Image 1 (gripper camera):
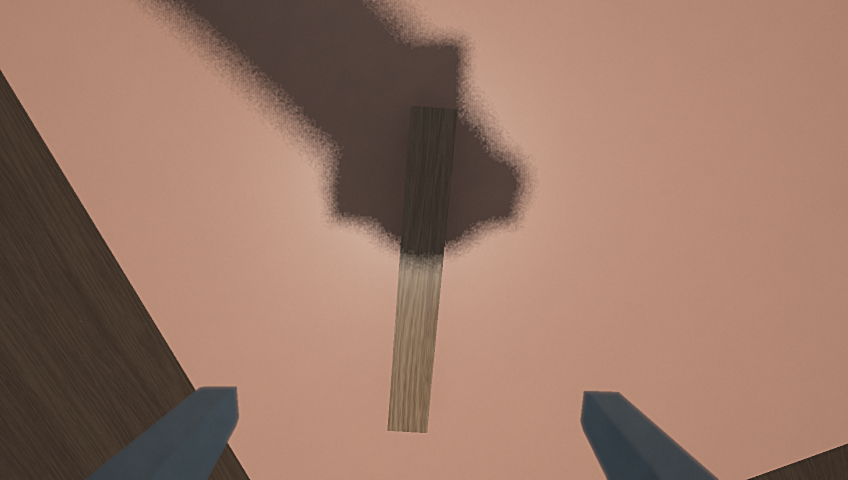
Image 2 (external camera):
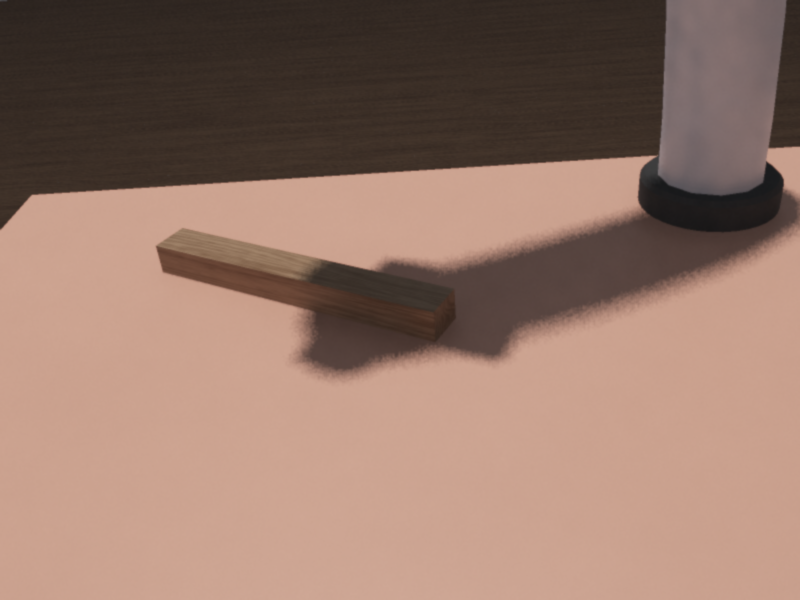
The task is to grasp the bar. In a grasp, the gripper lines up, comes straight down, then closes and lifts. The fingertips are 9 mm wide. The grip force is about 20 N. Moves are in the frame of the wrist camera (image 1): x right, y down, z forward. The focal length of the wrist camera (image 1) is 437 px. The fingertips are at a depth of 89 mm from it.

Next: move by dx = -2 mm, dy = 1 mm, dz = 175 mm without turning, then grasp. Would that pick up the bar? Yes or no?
Yes

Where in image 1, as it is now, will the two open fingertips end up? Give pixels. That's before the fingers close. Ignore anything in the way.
(359, 296) and (474, 298)

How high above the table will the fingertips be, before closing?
12 mm
